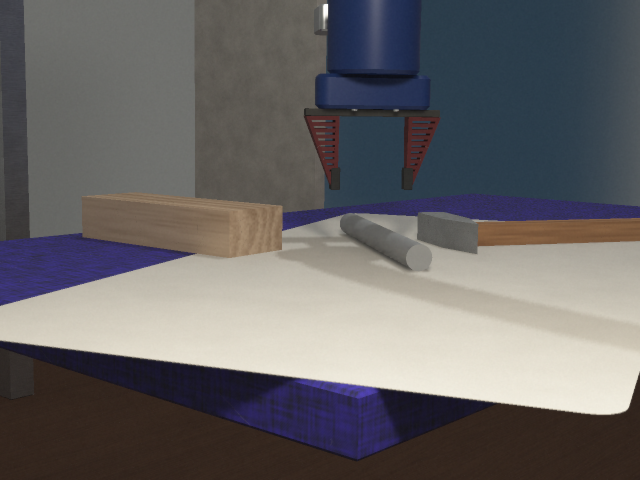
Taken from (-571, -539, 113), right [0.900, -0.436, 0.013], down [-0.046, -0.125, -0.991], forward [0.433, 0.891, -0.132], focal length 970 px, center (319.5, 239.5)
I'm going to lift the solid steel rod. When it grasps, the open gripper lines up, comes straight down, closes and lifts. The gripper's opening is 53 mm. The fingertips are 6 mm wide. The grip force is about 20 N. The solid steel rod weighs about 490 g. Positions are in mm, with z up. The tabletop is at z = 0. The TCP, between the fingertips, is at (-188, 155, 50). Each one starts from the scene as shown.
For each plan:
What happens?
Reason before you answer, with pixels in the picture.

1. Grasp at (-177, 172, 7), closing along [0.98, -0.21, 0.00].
Open fingertips: (340, 238) and (401, 237)
Their height above the table: 7 mm
Way in: clear.
The fingers overlap it by 13 mm from their tips.
Width at the pads: 19 mm
Once gripped, the pads press on it head-on.
Weight: about 490 g
Center of mass: (380, 238), 24 mm horizontally from the middle of where it's gripped
The pads can hold that.
Answer: It's held firmly, and lifts cleanly.

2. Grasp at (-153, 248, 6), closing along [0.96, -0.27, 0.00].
Open fingertips: (325, 227) and (382, 227)
Their height above the table: 6 mm
Way in: clear.
The fingers overlap it by 13 mm from their tips.
Width at the pads: 19 mm
Once gripped, the pads press on it head-on.
Weight: about 490 g
Center of mass: (380, 238), 104 mm horizontally from the middle of where it's gripped
That's more twist than the pads can resist.
Answer: It swings in the fingers, since they grip too far from its center of mass.

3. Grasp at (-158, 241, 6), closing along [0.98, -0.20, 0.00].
Open fingertips: (324, 229) and (380, 228)
Their height above the table: 6 mm
Way in: clear.
The fingers overlap it by 14 mm from their tips.
Width at the pads: 19 mm
Once gripped, the pads press on it head-on.
Weight: about 490 g
Center of mass: (380, 238), 96 mm horizontally from the middle of where it's gripped
That's more twist than the pads can resist.
Answer: It swings in the fingers, since they grip too far from its center of mass.
